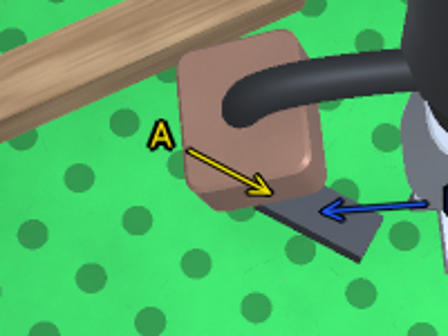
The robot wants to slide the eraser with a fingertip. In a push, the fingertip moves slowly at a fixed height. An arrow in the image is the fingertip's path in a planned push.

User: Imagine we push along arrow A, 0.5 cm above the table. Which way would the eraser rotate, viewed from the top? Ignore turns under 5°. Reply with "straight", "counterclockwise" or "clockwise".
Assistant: straight
